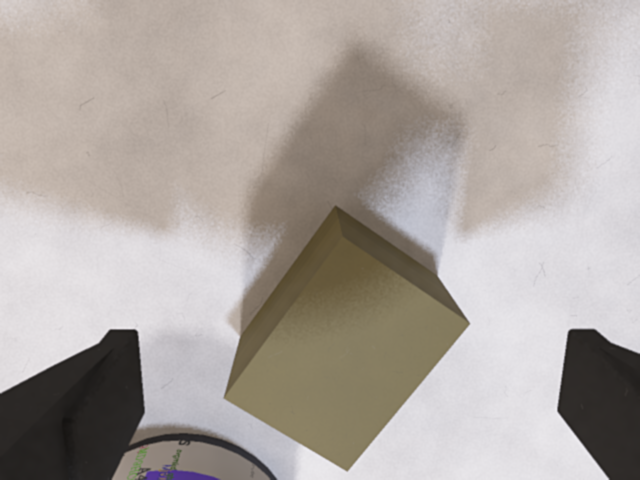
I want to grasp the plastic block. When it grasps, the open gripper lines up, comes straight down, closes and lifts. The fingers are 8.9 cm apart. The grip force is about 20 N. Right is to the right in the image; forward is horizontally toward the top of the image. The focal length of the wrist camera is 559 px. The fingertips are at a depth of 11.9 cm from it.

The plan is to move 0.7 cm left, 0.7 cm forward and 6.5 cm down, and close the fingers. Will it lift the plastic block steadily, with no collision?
No

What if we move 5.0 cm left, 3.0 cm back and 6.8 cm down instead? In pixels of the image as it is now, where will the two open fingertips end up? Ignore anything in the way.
(58, 355) and (319, 354)

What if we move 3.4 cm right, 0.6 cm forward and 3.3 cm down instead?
(306, 288) and (637, 288)
